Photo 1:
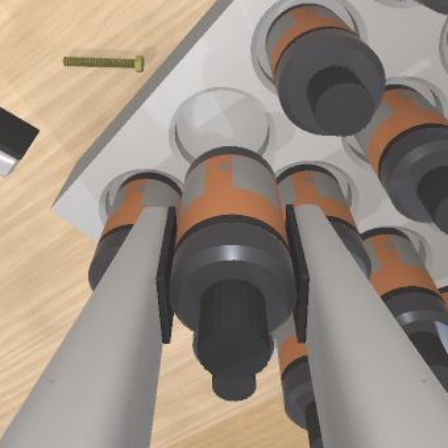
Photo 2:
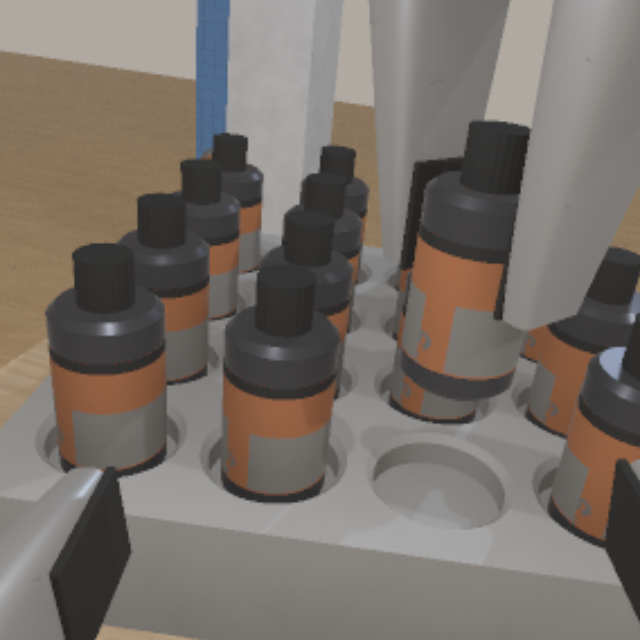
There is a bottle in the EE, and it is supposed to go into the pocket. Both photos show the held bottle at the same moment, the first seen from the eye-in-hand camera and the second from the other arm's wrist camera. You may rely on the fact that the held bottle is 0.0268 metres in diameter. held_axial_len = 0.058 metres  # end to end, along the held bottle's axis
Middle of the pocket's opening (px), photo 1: (222, 137)
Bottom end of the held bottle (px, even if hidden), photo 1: (230, 183)
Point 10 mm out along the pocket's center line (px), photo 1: (222, 150)
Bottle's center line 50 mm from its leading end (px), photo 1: (233, 320)
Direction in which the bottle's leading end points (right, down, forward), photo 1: [0.03, -0.40, 0.92]
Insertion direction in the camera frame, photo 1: [0.03, -0.39, 0.92]
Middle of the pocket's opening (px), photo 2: (439, 476)
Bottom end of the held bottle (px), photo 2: (454, 374)
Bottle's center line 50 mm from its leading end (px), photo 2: (495, 165)
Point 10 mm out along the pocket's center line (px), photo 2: (446, 444)
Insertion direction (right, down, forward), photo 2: [-0.09, 0.89, 0.44]
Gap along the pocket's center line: 28.3 mm
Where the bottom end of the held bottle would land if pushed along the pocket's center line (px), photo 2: (435, 470)
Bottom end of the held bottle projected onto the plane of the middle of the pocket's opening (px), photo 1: (229, 139)

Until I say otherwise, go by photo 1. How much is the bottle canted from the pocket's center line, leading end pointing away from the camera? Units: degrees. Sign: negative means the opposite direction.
0

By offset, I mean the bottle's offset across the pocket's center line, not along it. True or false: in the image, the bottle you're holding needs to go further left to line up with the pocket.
True

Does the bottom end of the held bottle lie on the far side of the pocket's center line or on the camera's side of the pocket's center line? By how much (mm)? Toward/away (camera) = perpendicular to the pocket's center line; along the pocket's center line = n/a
Far side, 0.9 mm

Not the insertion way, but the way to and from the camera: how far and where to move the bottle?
0.9 mm closer to the camera

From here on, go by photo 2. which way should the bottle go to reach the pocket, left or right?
right

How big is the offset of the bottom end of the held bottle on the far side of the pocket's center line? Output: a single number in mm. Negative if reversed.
2.2

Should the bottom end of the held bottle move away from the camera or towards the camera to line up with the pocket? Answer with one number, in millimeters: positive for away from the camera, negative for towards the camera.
-2.2
